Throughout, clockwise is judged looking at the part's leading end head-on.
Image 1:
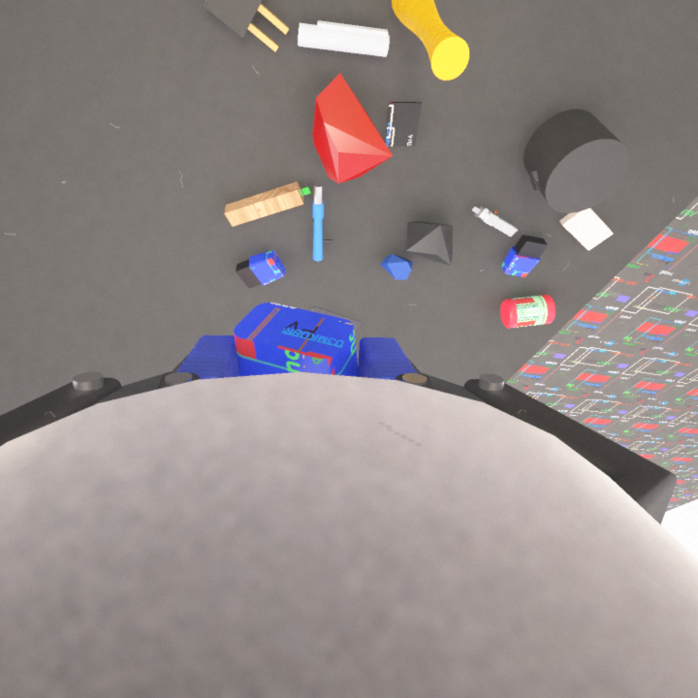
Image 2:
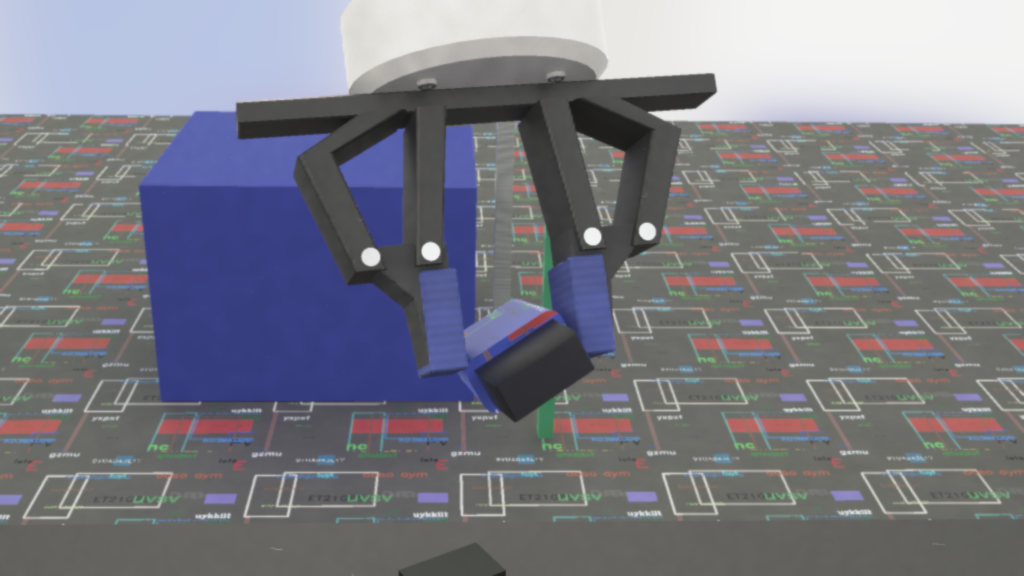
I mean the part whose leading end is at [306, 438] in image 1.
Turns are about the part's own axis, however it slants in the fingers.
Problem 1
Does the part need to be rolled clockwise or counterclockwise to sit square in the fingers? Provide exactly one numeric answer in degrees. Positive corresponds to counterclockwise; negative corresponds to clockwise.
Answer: -26.2
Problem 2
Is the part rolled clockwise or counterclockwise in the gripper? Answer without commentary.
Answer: counterclockwise
